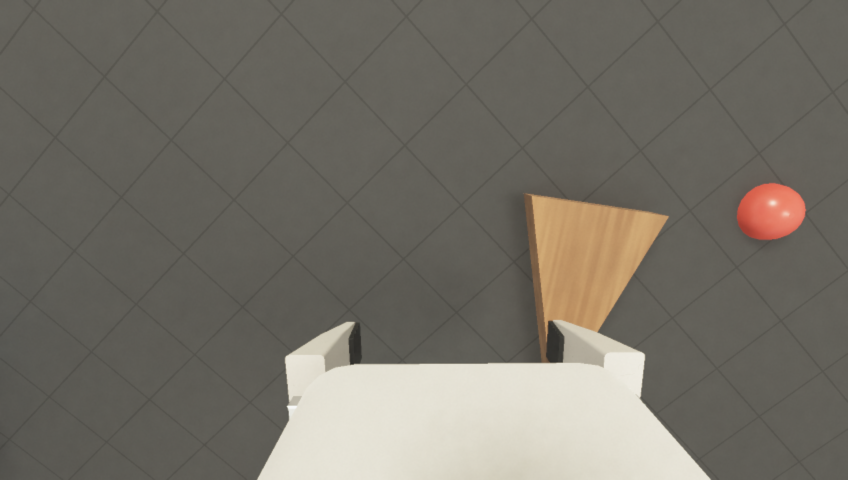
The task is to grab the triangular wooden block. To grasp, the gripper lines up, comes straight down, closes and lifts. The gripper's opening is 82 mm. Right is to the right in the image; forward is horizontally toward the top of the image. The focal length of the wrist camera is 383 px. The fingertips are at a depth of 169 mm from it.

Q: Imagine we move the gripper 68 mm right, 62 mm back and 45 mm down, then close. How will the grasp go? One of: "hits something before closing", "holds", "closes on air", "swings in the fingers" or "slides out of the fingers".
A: holds

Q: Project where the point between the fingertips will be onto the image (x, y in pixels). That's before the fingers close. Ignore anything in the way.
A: [563, 401]

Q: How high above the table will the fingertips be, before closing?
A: 10 mm
